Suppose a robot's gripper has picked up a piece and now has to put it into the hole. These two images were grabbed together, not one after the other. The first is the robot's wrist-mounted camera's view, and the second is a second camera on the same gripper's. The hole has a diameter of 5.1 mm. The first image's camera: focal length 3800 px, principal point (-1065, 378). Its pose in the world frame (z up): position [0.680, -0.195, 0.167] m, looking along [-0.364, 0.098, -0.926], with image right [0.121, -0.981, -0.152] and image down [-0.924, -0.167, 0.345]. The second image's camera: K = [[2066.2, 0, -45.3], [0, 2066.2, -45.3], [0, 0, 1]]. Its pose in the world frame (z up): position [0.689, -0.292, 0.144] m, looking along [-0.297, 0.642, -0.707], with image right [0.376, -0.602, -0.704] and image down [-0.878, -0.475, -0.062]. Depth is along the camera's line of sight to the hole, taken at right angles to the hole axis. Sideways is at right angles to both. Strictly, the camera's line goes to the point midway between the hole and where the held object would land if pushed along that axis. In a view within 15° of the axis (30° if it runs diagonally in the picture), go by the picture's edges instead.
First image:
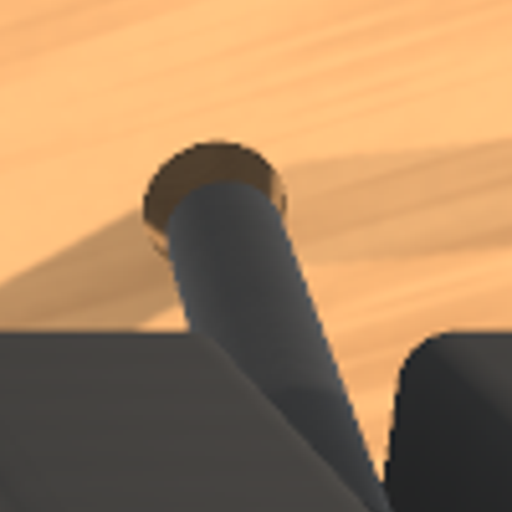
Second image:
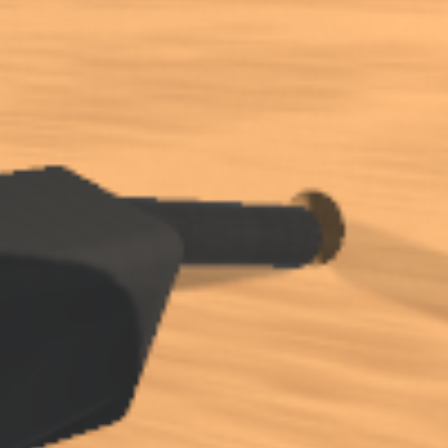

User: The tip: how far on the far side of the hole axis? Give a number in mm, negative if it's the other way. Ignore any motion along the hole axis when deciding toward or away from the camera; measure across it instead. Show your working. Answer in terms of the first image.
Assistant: The first image: tip at (223, 231), hole at (214, 207)
The second image: tip at (302, 237), hole at (312, 227)
Let g be the gap along the axis, d the offset away from the first image's camera, and s the offset to the right in the first image
s ≈ -0.1 mm
In the first image it looks 0.9 mm out along the axis: 0.34 g + 0.94 d = 0.9
In the second image it looks 0.7 mm out along the axis: 0.58 g - 0.03 d - 0.82 s = 0.7
Solving: g = 1.1 mm, d = 0.6 mm
Answer: 0.6
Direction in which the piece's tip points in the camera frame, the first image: [0.22, -0.32, 0.92]
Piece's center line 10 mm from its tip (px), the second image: (202, 233)
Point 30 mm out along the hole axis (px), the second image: (4, 244)
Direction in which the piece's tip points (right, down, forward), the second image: [0.74, 0.11, 0.66]
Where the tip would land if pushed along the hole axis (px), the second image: (312, 236)
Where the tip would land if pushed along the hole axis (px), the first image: (218, 221)
